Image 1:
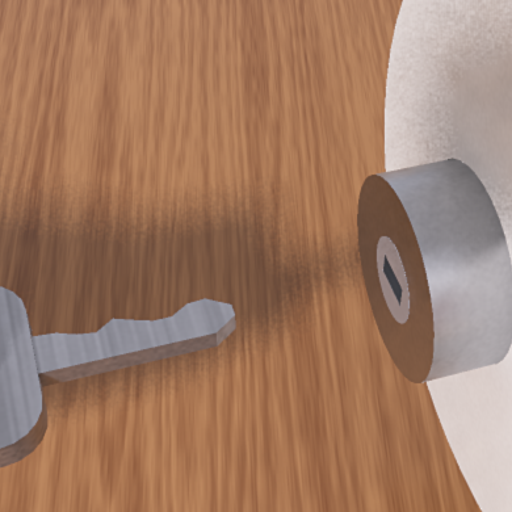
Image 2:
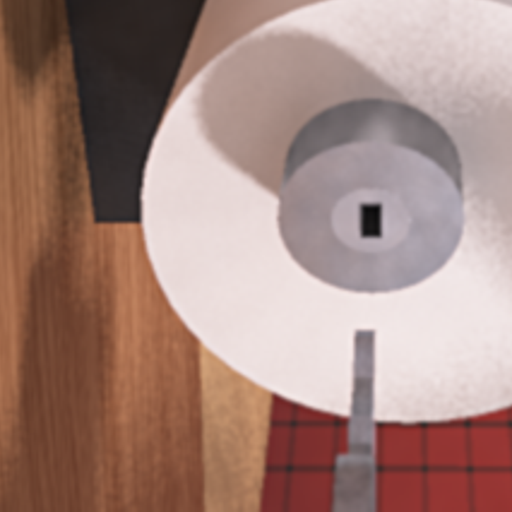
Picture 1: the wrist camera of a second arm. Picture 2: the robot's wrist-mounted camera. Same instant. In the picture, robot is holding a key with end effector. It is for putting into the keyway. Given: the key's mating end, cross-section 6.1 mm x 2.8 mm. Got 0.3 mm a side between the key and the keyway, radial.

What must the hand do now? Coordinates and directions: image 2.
It's lined up and straight, so guide it straight in.
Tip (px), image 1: [233, 316]
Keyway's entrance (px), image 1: [392, 279]
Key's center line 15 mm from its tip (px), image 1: [117, 342]
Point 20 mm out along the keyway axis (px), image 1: [248, 312]
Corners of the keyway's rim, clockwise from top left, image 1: [385, 253], [402, 289], [400, 306], [383, 270]
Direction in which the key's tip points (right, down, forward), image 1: [0.95, -0.22, 0.24]
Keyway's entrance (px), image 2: [370, 220]
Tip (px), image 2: [365, 334]
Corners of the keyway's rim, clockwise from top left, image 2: [359, 202], [381, 202], [382, 238], [360, 238]
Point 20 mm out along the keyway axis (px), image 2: [366, 322]
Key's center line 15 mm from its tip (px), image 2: [361, 434]
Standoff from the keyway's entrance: 22.0 mm
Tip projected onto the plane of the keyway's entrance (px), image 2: [370, 220]
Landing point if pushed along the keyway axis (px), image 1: [392, 280]
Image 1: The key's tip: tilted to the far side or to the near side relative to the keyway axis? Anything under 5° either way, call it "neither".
neither
